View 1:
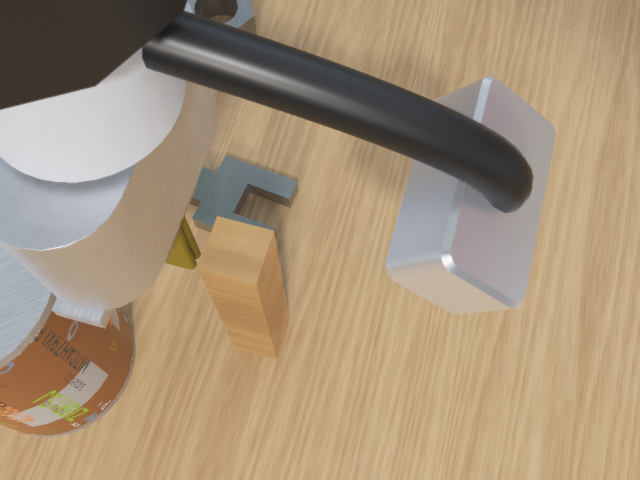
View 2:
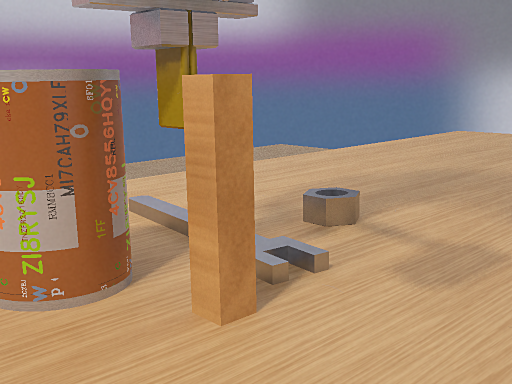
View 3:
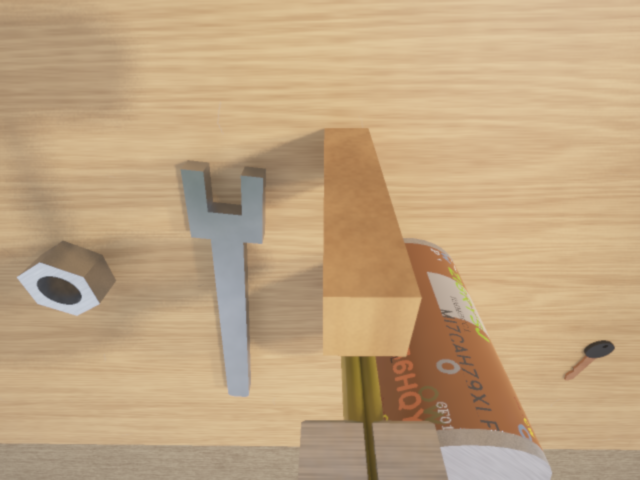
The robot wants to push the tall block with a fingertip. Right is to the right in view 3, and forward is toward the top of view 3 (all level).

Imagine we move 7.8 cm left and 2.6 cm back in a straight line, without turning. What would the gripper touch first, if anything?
Nothing
